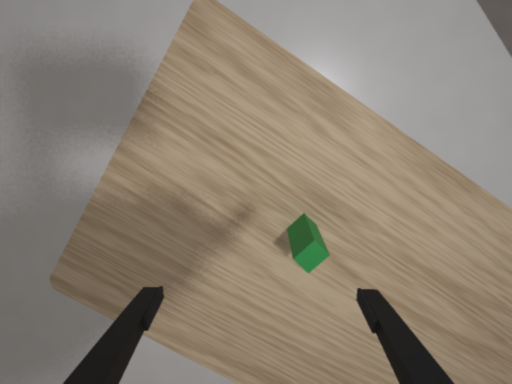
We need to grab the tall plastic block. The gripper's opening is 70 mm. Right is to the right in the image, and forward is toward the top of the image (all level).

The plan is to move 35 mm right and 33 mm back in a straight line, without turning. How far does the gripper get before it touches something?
All the way
